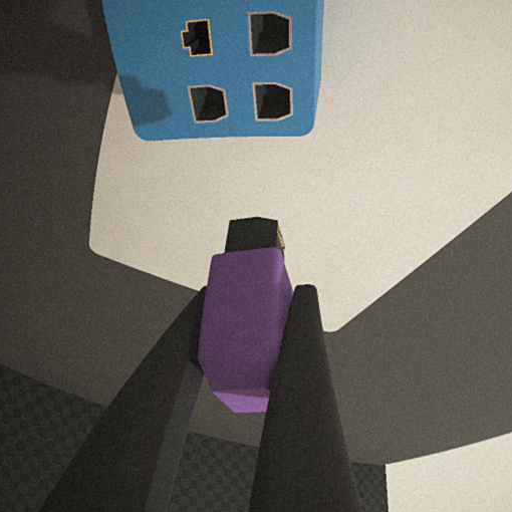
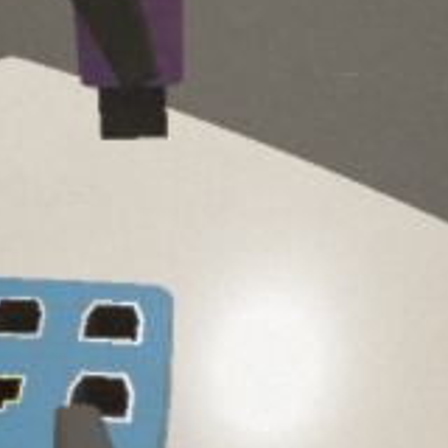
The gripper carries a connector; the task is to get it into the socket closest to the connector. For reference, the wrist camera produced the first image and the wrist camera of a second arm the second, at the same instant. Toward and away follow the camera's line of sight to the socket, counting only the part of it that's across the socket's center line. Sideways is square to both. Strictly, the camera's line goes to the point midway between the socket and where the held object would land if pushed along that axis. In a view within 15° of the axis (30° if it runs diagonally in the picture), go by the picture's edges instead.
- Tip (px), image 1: (259, 235)
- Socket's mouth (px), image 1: (273, 101)
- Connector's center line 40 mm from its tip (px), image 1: (249, 384)
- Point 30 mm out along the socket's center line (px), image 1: (257, 150)
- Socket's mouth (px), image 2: (112, 321)
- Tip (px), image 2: (133, 125)
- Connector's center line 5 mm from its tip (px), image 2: (132, 105)
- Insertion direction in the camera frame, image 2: [0.06, 0.61, 0.79]
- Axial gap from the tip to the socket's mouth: 57.7 mm
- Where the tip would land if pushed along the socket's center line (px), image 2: (140, 311)
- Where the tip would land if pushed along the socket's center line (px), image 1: (285, 118)
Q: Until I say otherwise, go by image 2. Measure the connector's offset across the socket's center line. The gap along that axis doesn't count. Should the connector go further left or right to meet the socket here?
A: left
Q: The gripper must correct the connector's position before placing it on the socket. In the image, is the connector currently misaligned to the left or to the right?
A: To the right
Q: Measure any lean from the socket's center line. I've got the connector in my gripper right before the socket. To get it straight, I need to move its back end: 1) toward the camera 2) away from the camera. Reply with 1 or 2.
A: 1
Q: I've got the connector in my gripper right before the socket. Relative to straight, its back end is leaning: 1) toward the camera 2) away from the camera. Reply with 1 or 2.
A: 2
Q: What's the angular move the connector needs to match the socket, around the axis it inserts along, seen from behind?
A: 6 degrees clockwise
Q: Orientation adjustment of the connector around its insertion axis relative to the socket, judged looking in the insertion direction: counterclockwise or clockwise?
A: clockwise
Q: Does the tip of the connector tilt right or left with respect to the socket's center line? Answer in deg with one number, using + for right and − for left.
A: 0
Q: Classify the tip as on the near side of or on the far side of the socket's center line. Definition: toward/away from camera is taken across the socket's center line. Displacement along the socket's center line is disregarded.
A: Far side
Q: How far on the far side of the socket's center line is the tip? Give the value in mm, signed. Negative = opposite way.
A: 3.2
